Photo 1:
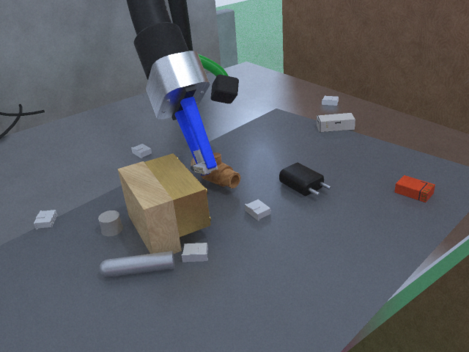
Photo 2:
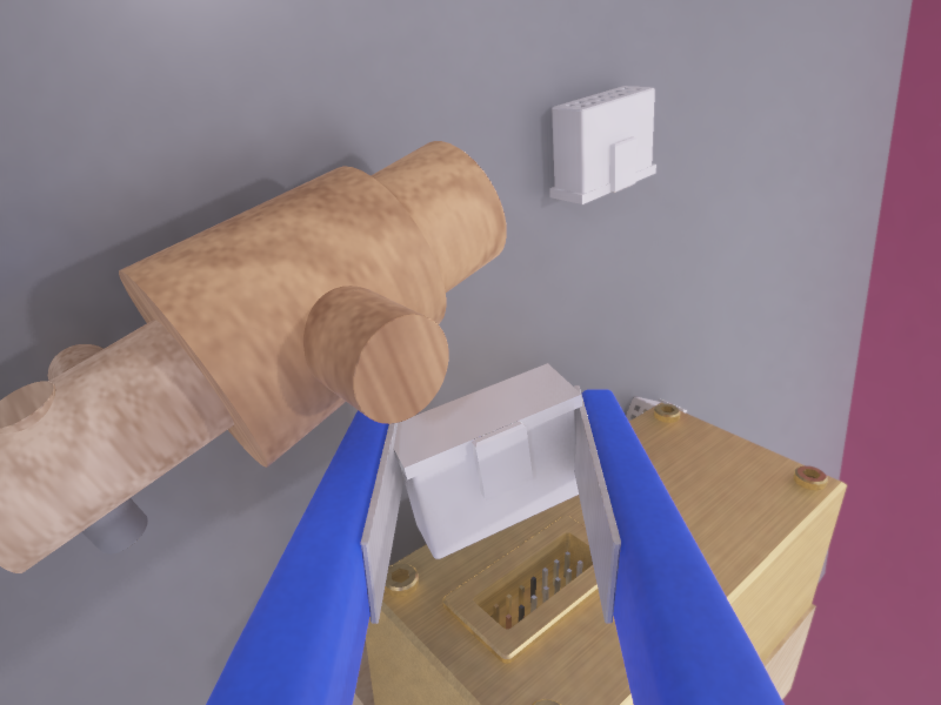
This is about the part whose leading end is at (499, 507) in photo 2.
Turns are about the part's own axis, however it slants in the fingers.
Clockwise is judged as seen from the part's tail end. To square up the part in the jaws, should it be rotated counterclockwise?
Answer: no
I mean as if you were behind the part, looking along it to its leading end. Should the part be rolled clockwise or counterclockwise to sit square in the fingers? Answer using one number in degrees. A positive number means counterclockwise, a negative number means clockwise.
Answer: -25
